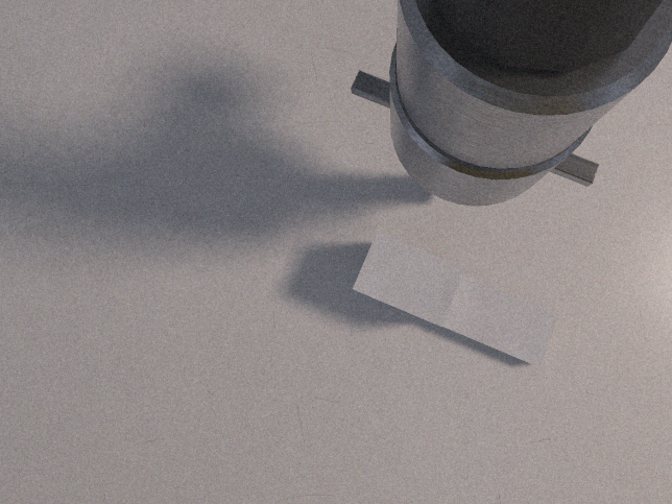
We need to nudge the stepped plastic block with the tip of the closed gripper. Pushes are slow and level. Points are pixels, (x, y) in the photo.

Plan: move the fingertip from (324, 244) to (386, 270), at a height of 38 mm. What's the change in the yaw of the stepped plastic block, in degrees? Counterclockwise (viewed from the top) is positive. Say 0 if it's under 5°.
0
